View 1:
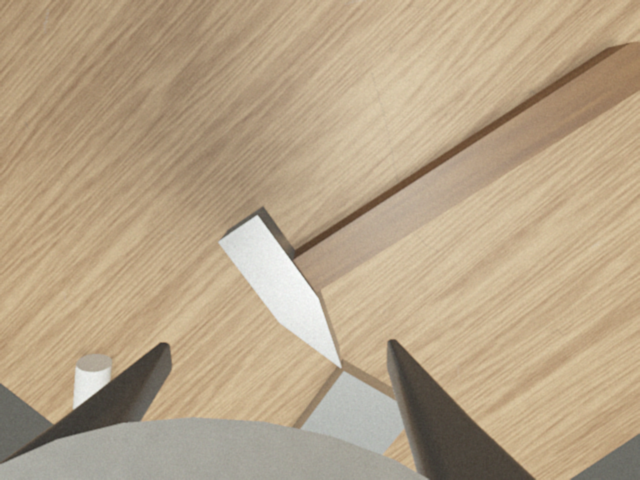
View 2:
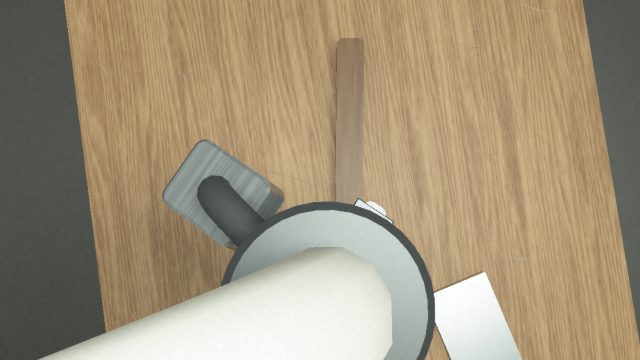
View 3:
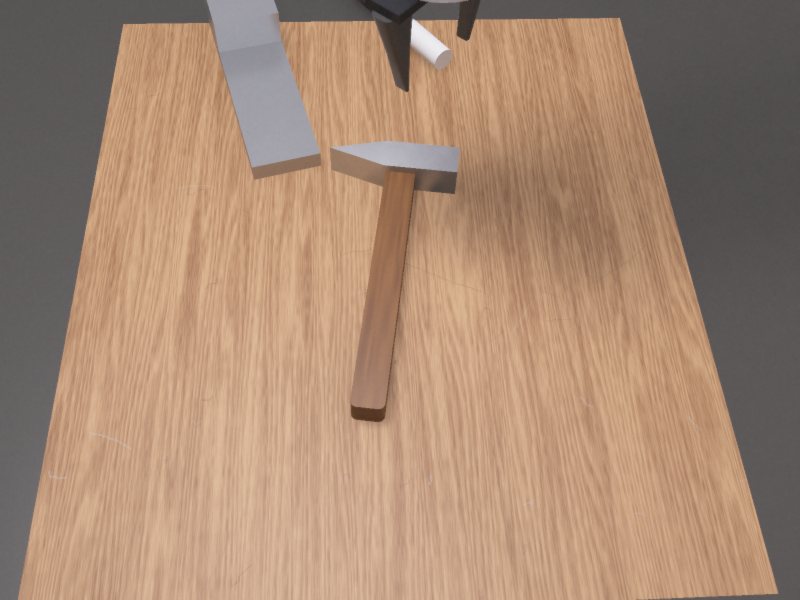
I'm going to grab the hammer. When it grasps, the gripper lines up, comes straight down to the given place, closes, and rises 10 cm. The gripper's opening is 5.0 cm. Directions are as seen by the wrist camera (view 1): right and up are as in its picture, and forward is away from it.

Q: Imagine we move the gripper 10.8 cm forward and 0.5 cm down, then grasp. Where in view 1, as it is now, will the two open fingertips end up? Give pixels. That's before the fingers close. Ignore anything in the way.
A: (246, 306) and (352, 305)

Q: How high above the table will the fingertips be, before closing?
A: 1.0 cm

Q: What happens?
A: It's held firmly, and lifts cleanly.
